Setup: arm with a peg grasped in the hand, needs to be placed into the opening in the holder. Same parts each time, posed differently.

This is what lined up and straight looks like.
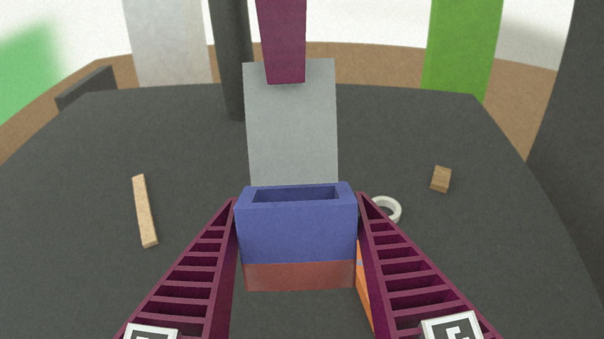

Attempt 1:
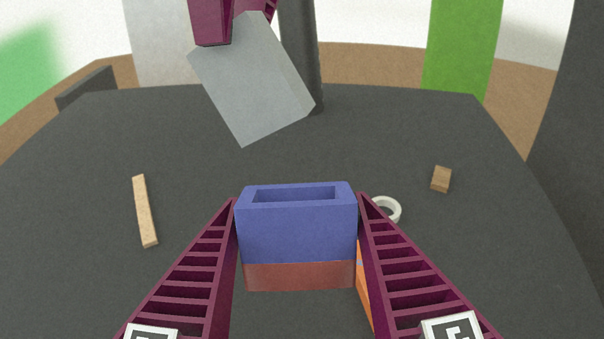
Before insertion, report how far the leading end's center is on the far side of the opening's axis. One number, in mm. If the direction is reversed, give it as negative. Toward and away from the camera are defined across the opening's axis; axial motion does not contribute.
11
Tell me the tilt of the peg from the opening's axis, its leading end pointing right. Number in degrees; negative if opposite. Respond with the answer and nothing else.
26.9
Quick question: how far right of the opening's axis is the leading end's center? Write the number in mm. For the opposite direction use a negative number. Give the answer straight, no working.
-5
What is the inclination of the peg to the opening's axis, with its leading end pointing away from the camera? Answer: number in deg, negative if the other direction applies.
4.1
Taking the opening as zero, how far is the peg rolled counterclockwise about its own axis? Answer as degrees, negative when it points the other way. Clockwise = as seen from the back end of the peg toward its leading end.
-19.1
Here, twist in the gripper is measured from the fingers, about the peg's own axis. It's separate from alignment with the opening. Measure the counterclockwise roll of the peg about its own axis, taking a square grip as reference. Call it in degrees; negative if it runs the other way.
-5.2

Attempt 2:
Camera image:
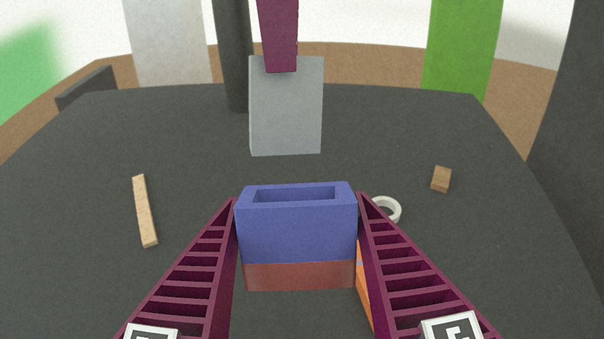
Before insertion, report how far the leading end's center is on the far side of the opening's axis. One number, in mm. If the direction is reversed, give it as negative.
31
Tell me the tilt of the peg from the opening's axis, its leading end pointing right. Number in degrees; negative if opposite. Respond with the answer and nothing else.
-3.8
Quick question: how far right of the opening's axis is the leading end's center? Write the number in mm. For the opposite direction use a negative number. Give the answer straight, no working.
-4
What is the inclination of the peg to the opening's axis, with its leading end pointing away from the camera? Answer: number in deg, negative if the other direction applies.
5.8
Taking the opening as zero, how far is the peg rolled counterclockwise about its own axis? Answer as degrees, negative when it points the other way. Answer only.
12.7
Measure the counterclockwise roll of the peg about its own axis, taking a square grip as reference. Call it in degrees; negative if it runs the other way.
12.9

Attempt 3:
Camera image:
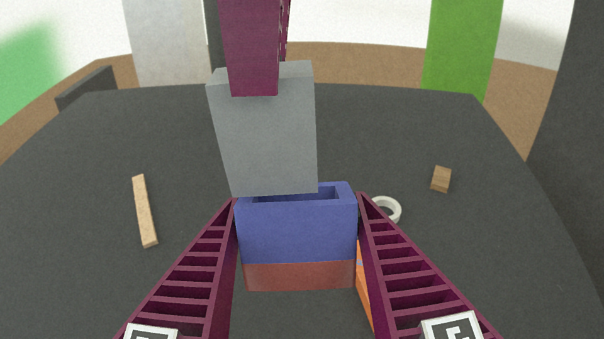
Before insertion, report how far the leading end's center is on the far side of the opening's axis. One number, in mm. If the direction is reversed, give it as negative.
-1
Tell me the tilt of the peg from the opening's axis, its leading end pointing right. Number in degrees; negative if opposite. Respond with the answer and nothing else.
2.5
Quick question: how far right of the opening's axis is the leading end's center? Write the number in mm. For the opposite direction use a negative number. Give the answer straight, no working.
-8
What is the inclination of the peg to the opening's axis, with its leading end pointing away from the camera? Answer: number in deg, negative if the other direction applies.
24.1
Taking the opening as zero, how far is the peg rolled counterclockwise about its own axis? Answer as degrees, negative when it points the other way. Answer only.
0.0
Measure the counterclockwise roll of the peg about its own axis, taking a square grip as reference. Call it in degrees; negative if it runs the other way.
-0.2

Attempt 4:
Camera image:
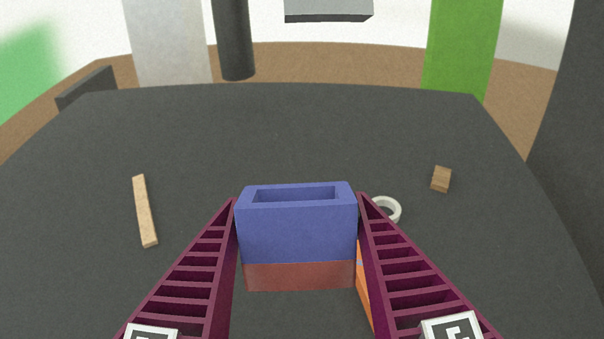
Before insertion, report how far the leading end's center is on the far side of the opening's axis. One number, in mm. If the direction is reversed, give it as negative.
1
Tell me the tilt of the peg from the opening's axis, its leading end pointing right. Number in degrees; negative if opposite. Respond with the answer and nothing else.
0.0
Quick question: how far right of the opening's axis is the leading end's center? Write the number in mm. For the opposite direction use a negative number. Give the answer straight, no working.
15
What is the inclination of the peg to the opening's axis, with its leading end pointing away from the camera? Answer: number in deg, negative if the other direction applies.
1.9
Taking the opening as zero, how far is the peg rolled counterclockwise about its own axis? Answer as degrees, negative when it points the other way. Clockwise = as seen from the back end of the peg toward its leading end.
3.2
